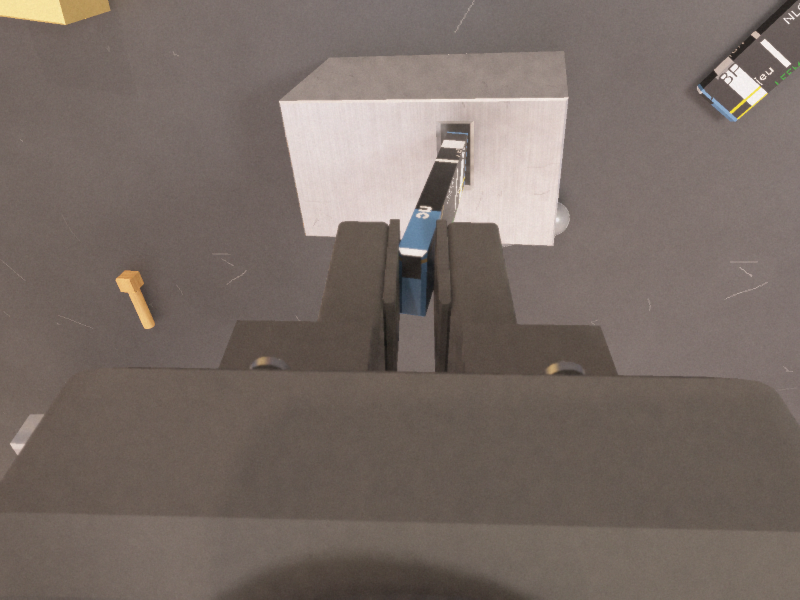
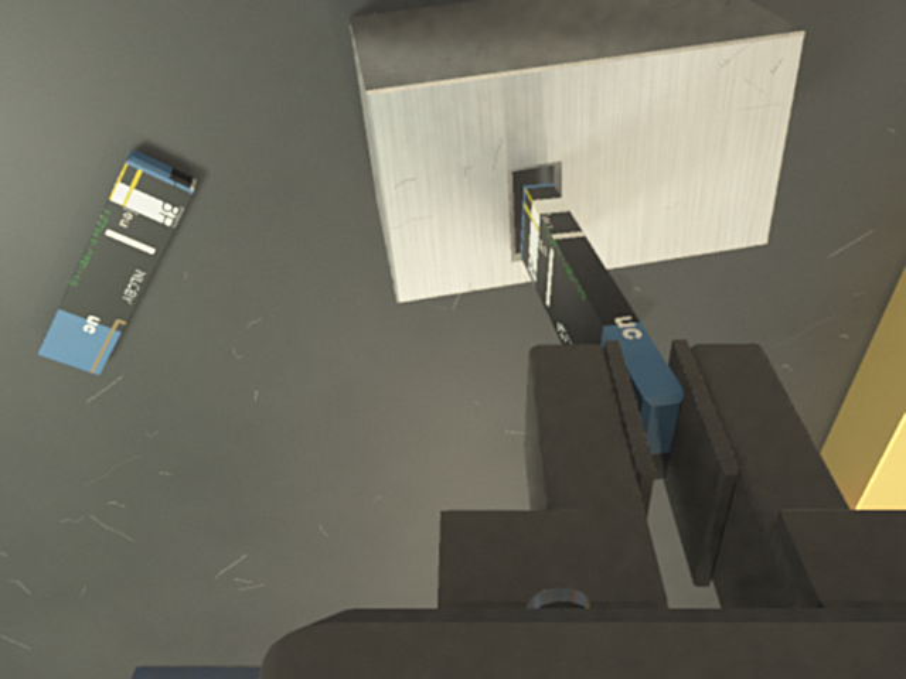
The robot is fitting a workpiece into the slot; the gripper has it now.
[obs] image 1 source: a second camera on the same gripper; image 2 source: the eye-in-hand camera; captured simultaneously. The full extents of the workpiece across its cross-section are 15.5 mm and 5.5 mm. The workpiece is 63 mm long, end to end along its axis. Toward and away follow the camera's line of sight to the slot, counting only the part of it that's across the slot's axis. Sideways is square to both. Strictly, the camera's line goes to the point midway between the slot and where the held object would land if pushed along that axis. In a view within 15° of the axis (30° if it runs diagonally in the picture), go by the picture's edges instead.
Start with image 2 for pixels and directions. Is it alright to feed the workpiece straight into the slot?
Not yet. Twist the workpiece 4.1 degrees counterclockwise, as seen from its back end. Then slide it straight in.
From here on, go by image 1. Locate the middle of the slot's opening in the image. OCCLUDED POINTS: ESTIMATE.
[455, 156]
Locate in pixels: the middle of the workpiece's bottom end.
[456, 158]
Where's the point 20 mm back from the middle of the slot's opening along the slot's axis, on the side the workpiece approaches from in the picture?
[445, 187]
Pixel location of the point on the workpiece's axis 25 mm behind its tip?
[442, 198]
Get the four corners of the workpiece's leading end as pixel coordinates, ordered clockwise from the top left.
[451, 133], [464, 135], [461, 181], [448, 180]
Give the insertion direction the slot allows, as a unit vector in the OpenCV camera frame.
[0.20, -0.59, 0.78]
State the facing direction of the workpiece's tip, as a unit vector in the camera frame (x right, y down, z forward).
[0.22, -0.59, 0.78]
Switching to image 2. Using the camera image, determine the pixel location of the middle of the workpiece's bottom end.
[535, 219]
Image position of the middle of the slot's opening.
[535, 213]
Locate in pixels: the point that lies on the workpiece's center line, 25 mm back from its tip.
[573, 289]
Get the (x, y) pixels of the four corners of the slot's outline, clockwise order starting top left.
[513, 173], [556, 167], [556, 250], [516, 256]
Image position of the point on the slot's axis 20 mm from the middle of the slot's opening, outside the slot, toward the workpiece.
[563, 266]
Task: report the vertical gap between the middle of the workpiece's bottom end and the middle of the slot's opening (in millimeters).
1.8
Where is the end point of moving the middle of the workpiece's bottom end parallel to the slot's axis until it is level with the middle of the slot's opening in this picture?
[532, 215]
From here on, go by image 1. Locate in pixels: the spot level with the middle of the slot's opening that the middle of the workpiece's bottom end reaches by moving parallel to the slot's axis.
[457, 155]
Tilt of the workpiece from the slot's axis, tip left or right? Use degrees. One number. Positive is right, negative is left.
0.8
